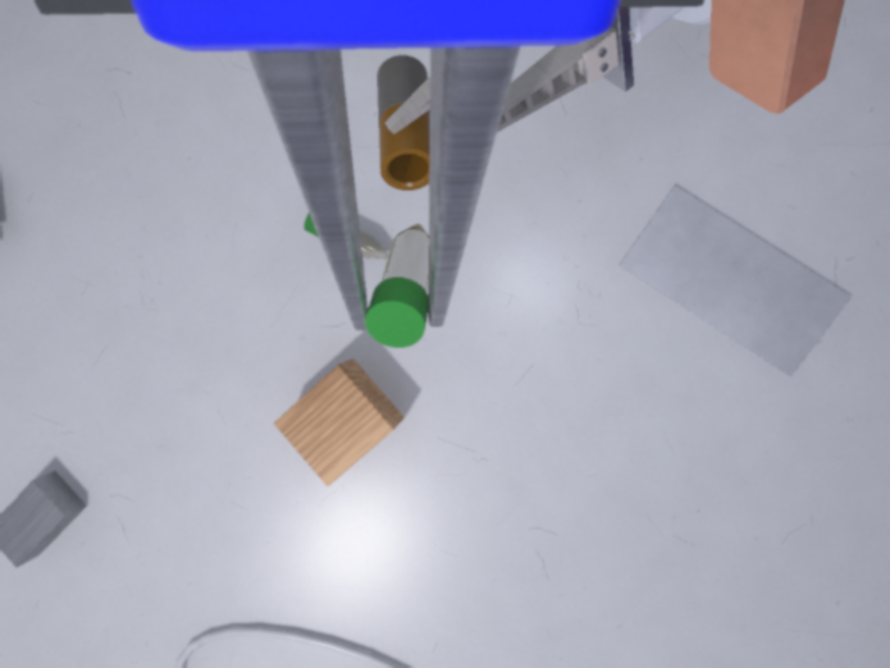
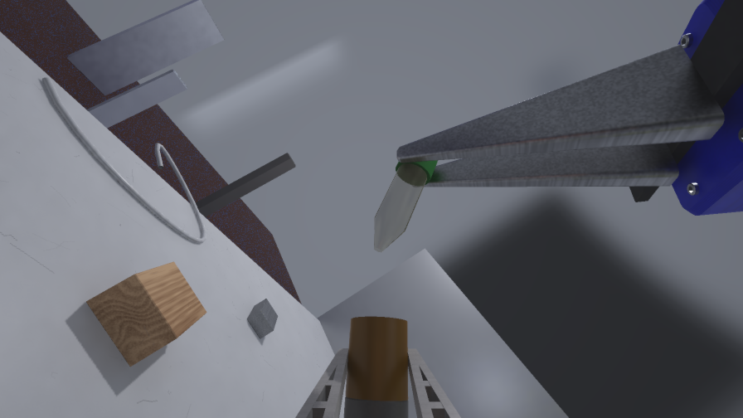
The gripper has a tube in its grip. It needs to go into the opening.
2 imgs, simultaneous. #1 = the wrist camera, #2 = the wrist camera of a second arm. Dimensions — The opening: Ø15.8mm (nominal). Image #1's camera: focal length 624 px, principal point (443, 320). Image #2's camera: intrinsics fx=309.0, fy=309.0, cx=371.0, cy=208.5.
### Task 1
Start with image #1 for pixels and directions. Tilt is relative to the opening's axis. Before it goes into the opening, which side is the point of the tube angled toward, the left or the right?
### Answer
It's angled toward the right.

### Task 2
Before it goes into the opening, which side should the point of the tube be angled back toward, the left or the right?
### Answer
It should be angled back toward the left.

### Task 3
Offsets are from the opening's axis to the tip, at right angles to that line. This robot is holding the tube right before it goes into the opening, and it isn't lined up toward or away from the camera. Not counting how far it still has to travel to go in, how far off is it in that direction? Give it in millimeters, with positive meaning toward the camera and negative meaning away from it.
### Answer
-0.8 mm

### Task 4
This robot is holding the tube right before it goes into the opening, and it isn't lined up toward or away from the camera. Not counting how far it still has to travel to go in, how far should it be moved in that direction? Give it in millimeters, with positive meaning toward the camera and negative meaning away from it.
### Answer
+0.8 mm

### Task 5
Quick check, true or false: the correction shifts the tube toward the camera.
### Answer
True

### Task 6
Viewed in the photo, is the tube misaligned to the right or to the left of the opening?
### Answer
Right

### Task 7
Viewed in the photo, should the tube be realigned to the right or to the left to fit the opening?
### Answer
Left

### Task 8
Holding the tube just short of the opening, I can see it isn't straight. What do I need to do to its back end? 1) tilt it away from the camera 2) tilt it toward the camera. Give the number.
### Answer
1

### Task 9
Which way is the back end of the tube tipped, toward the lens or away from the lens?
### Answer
Toward the lens

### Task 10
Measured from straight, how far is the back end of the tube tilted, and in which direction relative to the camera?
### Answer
19°, toward the camera
